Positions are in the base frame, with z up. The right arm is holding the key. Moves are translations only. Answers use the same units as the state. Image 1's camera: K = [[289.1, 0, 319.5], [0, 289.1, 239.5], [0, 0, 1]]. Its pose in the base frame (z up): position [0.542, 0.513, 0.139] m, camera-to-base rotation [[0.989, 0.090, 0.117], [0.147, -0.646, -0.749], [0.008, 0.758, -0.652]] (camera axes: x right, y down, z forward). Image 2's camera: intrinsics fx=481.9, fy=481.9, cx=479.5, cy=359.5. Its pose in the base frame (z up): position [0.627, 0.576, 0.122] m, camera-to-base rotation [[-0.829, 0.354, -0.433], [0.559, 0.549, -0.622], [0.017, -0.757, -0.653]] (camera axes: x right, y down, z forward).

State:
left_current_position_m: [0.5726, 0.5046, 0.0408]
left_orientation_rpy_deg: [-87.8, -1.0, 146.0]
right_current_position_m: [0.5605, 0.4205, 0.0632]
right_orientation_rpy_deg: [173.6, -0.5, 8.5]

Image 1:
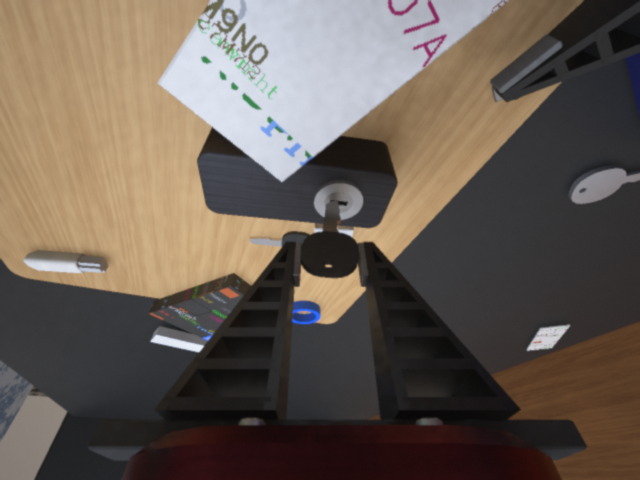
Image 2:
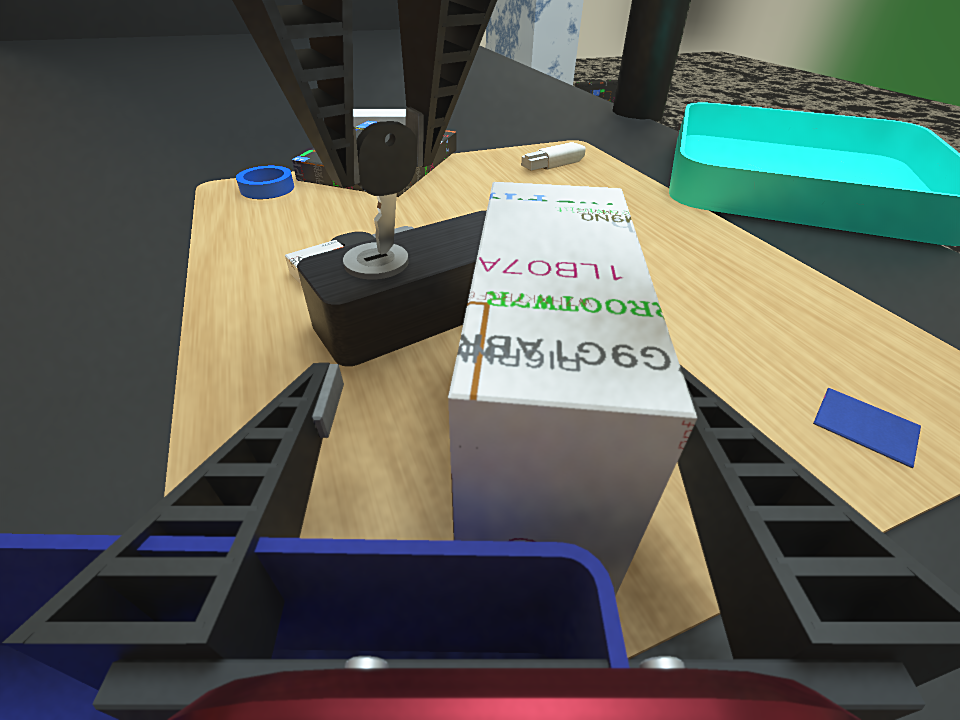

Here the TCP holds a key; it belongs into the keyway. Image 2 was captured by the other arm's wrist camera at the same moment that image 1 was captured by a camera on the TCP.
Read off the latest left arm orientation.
[-87.8, -1.0, 146.0]
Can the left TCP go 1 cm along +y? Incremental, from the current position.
[0.0000, 0.0100, 0.0000]
